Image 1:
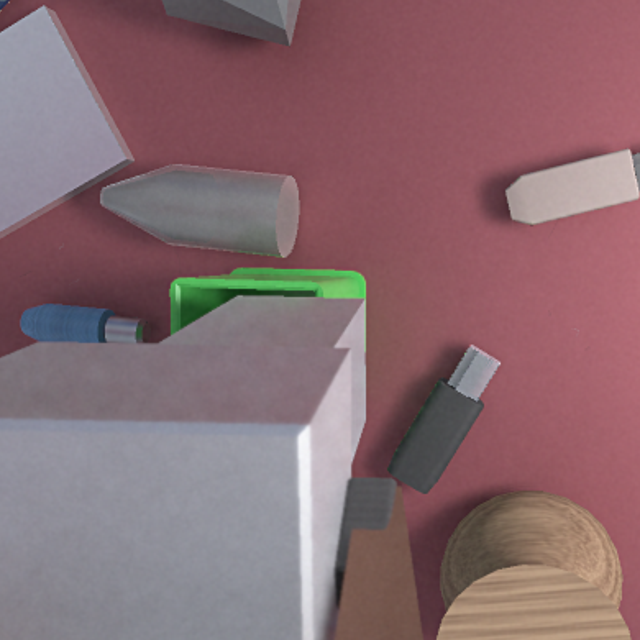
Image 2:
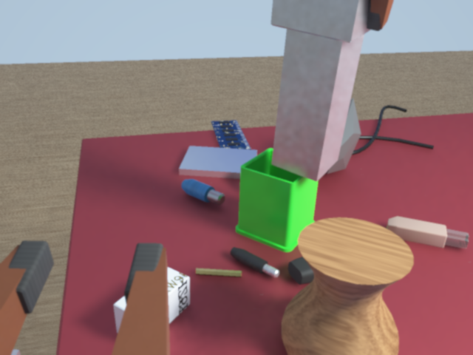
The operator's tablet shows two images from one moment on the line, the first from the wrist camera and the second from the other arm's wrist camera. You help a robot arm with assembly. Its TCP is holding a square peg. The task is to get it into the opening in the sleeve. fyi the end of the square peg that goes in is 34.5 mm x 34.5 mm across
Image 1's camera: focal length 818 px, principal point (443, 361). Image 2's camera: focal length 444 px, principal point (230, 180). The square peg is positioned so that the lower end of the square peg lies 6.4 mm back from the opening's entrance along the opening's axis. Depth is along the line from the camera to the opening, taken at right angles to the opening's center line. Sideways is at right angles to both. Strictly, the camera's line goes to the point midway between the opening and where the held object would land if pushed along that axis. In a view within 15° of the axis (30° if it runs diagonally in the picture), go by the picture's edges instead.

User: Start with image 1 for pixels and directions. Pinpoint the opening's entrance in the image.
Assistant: (246, 358)
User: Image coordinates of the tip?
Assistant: (302, 359)
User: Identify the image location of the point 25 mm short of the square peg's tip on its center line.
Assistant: (285, 382)
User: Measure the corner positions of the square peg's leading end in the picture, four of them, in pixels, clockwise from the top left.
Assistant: (237, 295), (365, 298), (365, 420), (242, 418)
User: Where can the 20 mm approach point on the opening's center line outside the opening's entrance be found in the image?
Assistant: (221, 367)
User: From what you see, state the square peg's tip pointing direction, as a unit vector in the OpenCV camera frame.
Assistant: [0.00, -0.23, 0.97]
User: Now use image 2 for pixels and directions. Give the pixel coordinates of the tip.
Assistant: (305, 162)
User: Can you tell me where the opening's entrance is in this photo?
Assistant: (280, 164)
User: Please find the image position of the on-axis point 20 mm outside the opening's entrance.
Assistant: (283, 138)
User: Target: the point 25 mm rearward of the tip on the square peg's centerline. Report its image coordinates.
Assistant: (310, 130)
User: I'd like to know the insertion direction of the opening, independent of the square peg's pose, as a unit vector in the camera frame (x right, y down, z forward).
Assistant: [-0.02, 0.89, 0.46]
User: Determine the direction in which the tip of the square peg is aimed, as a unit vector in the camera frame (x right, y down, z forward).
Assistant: [-0.04, 0.82, 0.57]
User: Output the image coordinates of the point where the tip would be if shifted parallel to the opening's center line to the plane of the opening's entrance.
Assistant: (304, 170)
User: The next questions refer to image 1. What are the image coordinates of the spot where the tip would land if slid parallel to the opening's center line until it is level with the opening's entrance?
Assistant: (308, 356)
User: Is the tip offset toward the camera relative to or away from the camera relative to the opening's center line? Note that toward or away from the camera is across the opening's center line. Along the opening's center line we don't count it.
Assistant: toward
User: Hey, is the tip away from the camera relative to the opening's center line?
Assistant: no
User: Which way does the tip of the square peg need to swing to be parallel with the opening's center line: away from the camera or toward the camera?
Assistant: toward
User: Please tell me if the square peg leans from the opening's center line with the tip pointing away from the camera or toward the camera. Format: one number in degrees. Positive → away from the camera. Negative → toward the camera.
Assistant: 2
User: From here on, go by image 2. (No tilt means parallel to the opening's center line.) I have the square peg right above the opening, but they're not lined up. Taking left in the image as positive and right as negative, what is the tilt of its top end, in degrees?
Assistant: -2°
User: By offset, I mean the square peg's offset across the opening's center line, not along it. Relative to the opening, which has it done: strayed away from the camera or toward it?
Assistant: toward
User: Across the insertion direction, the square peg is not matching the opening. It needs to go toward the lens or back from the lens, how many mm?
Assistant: Back from the lens, 6.6 mm.
